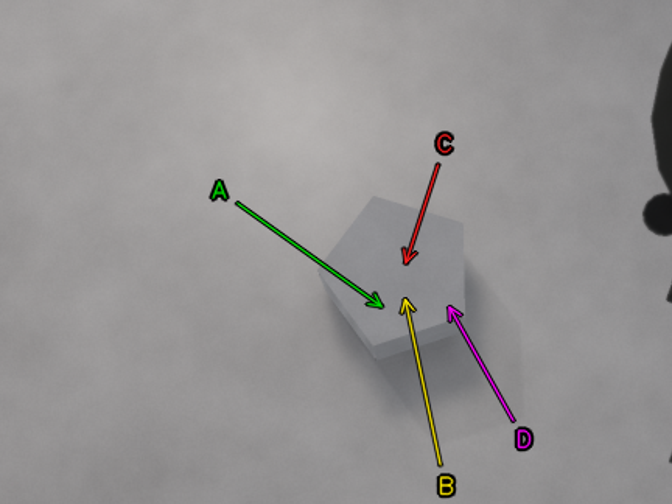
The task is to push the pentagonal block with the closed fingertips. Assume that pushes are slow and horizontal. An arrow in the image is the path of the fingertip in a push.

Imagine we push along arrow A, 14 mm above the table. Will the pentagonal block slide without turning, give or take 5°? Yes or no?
No

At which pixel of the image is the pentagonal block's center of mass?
(398, 280)

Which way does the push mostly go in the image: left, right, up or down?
right

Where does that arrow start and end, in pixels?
From (237, 203) to (381, 306)
